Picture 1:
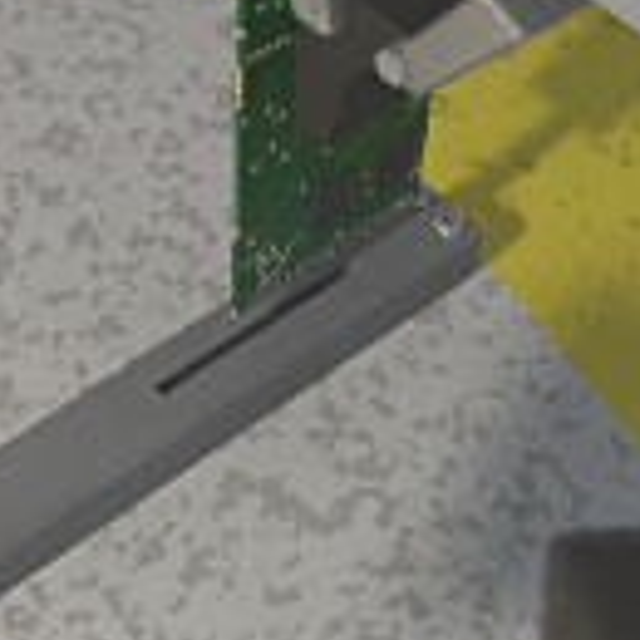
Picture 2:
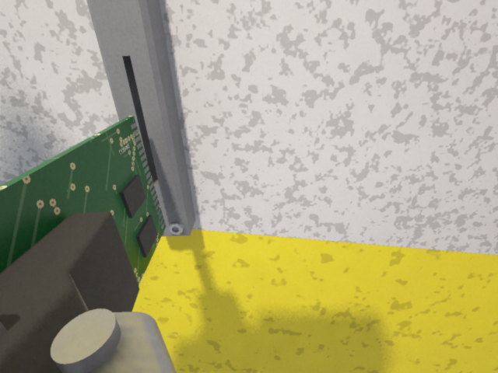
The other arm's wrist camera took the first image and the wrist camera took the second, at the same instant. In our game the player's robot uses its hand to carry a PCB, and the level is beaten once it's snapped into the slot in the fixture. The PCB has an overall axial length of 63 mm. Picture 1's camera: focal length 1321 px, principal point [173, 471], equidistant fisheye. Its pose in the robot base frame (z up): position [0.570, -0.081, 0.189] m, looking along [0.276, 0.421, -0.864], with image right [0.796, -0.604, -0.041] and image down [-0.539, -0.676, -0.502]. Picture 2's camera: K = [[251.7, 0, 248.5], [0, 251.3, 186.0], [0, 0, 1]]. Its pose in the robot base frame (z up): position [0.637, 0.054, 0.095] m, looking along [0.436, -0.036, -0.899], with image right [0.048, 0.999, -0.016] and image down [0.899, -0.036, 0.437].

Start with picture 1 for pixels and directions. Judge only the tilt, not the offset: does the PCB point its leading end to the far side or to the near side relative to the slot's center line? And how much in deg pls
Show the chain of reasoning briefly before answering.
Leading end at [327, 254]
20 mm back along its center line: [336, 168]
If it were straight, that would be at [334, 172]
The difference has a component of 4.2 px to the far side
At about 4.69 px/mm, that's 4.2 / 4.69 = 0.9 mm
Its tail end leans asin(0.9 / 20) = 3° that way, so its leading end points to the near side
So: 3 degrees to the near side

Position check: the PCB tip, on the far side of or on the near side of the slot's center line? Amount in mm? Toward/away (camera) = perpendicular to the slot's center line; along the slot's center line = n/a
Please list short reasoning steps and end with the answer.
Picture 1: leading end at [327, 254], slot at [259, 325]
Picture 2: leading end at [149, 177], slot at [142, 126]
Let g be the gap along the axis, d the offset away from picture 1's camera, and s the offset to the right in picture 1
s ≈ 10.7 mm
In picture 1 it looks 12.1 mm out along the axis: 0.59 g + 0.8 d - 0.03 s = 12.1
In picture 2 it looks 7.4 mm out along the axis: 0.44 g - 0.35 d + 0.82 s = 7.4
Solving: g = 5.8 mm, d = 11.2 mm
So: 11.2 mm to the far side

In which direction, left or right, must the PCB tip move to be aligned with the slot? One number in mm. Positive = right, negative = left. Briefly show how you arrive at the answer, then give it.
Leading end at [327, 254], slot at [259, 325]
Gap along the axis ≈ 5.8 mm
Pushed straight in, it lands at [325, 276]
Its miss has a component of 64.0 px right
Scale that way ≈ 5.99 px/mm
Offset = 64.0 / 5.99 = 10.7 mm
So: -10.7

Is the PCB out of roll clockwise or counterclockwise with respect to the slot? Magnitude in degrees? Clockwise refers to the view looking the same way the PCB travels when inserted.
2 degrees counterclockwise
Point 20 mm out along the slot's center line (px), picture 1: [260, 248]
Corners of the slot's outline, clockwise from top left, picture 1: [154, 386], [347, 261], [356, 269], [163, 395]
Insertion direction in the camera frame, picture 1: [0.04, 0.50, 0.86]
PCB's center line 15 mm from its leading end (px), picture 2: [131, 200]
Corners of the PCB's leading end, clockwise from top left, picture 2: [128, 116], [134, 116], [166, 225], [161, 226]
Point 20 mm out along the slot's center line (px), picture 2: [111, 144]
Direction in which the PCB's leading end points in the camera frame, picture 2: [-0.01, -0.47, 0.88]
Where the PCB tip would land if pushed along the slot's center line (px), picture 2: [155, 170]
